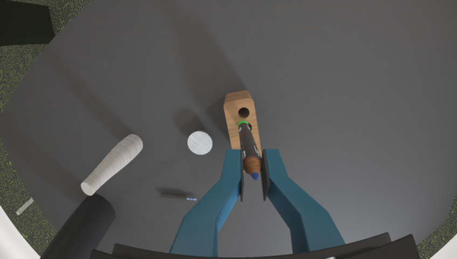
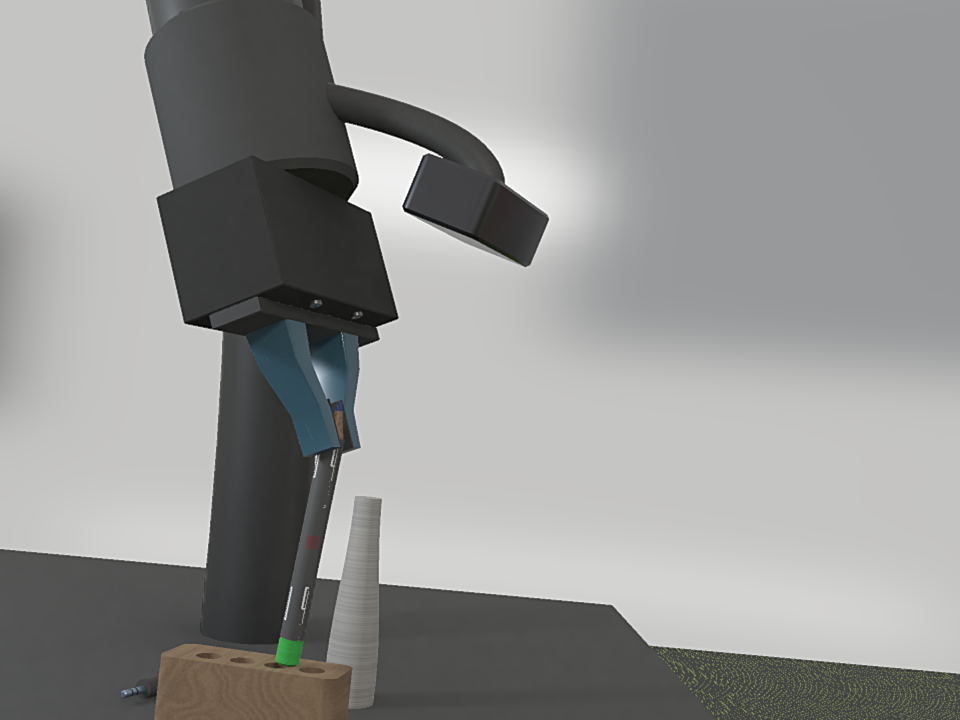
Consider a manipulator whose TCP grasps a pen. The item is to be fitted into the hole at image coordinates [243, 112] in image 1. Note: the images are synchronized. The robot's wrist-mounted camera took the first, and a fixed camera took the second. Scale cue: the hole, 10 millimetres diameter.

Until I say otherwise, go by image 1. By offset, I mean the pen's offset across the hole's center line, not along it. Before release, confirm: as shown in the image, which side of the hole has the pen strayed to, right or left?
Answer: Left
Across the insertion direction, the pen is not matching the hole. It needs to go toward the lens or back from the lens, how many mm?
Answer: Toward the lens, 11 mm.
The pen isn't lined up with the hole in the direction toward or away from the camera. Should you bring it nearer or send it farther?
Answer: Nearer
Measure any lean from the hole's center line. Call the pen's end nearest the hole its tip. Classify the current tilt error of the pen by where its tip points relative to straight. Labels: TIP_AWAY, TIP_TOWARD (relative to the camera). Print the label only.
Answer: TIP_AWAY
